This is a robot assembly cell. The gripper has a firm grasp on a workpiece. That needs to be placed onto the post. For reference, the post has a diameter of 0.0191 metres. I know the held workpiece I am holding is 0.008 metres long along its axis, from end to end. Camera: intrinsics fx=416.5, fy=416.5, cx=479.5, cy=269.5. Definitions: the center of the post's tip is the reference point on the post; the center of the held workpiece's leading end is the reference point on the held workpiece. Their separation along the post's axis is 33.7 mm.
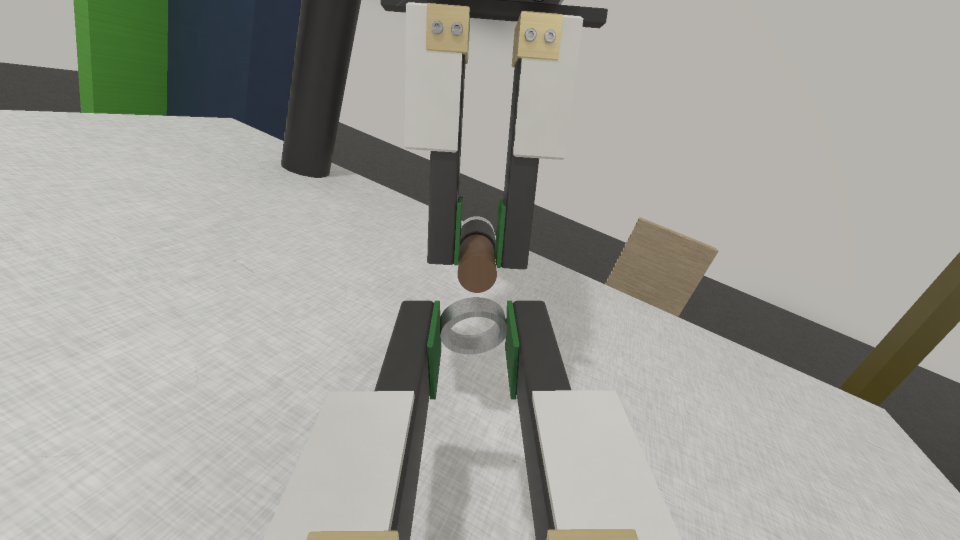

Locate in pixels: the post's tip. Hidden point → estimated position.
(477, 274)
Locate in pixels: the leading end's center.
(472, 319)
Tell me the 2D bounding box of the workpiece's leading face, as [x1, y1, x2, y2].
[439, 296, 504, 339]
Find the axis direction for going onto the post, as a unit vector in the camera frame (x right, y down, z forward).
[-0.01, -0.35, 0.94]
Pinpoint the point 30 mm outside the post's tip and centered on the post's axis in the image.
(477, 300)
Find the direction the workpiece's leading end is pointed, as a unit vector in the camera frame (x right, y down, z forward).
[-0.12, -0.67, 0.73]
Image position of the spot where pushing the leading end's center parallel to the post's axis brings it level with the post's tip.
(472, 287)
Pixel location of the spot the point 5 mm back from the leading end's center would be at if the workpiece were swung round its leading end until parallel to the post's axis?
(472, 325)
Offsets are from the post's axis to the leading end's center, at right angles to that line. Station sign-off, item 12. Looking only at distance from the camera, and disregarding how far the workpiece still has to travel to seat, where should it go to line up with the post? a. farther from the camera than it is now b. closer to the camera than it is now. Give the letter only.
b
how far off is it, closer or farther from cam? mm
farther, 7 mm
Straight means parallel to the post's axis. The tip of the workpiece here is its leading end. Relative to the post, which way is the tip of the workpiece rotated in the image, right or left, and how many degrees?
Left, 6 degrees
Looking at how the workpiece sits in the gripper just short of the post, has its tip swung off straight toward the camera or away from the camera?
Its tip has swung 22° toward the camera.
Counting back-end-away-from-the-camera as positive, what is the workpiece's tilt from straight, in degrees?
22 degrees
